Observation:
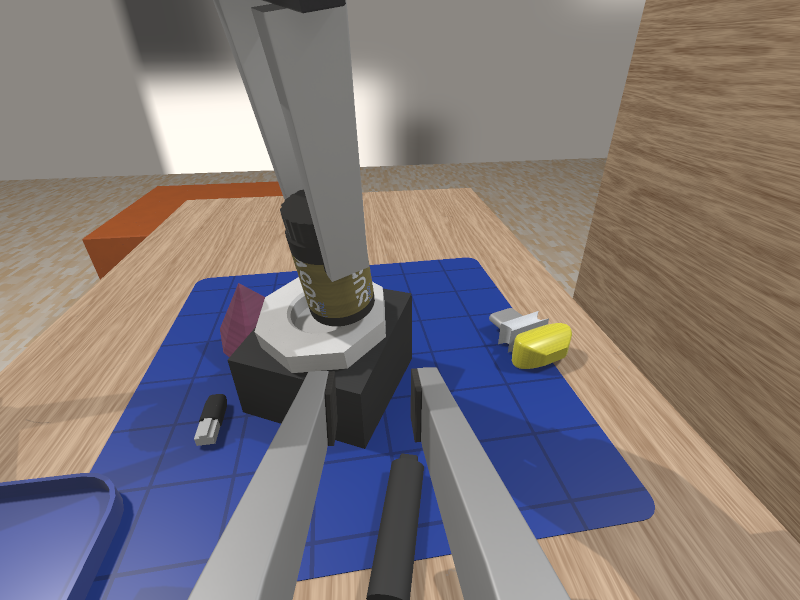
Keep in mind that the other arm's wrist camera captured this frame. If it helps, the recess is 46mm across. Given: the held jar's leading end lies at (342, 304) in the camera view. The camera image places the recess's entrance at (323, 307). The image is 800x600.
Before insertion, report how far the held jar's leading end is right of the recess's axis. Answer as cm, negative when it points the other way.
+1.3
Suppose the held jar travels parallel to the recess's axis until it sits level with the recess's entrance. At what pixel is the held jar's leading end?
(344, 311)
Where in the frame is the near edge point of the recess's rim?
(328, 329)
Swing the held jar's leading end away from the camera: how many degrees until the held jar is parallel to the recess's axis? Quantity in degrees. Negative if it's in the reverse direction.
-3
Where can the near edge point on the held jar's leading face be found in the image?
(348, 324)
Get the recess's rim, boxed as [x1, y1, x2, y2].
[290, 286, 357, 331]
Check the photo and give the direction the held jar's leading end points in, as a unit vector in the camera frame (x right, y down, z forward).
[0.08, 0.72, 0.69]
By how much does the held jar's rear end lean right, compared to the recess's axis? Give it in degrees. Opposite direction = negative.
-1
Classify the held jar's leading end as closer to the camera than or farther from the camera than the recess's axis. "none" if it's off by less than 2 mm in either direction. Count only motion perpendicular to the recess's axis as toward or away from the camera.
closer
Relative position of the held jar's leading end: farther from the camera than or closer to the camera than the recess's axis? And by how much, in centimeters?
0.9 cm closer
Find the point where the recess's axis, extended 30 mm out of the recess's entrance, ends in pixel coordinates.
(314, 271)
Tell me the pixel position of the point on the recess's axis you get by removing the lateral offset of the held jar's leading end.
(322, 300)
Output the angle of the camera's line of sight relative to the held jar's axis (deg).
47
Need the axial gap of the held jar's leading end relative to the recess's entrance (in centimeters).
0.6
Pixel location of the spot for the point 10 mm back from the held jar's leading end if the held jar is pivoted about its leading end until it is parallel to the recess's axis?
(340, 292)
